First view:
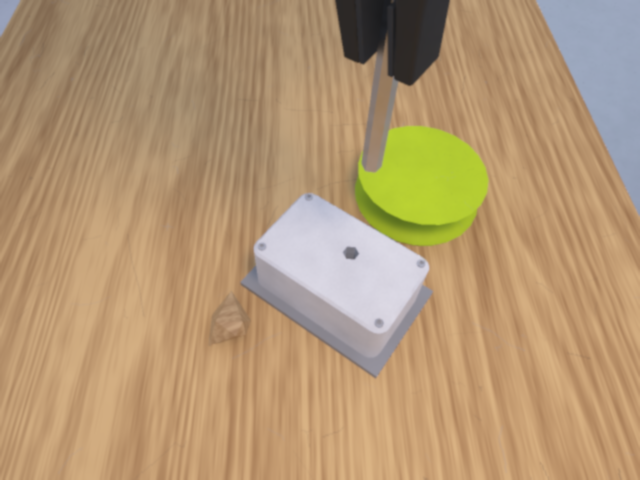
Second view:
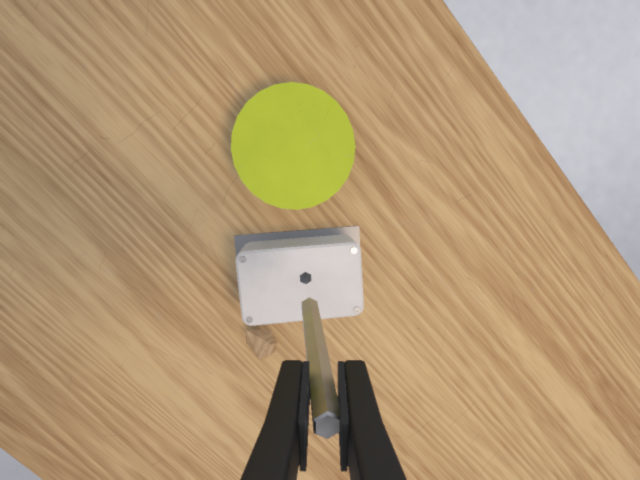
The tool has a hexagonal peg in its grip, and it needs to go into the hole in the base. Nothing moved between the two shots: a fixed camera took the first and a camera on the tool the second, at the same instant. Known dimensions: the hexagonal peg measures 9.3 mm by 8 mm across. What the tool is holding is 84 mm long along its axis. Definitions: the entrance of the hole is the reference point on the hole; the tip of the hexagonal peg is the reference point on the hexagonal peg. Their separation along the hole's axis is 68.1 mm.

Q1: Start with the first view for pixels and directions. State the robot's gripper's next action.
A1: Swing the hexagonal peg's back end 3.1° away from the viewer, pivoting on its tip. Twist it 3.5° anticlockwise, as seen from its back end. Shift the hexagonal peg 2.7 mm to the left and 4.9 mm toward the viewer. Then push it straight in.
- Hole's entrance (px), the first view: [350, 252]
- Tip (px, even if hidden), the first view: [371, 166]
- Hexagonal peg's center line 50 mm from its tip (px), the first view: [385, 79]
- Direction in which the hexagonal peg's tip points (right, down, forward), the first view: [-0.02, 0.51, 0.86]
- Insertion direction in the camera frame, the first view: [-0.03, 0.55, 0.83]
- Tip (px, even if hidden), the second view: [309, 305]
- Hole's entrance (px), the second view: [305, 278]
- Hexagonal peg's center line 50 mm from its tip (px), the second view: [317, 358]
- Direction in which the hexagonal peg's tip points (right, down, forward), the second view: [-0.10, -0.21, 0.97]
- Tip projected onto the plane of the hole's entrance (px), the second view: [305, 270]
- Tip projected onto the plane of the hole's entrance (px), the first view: [356, 246]
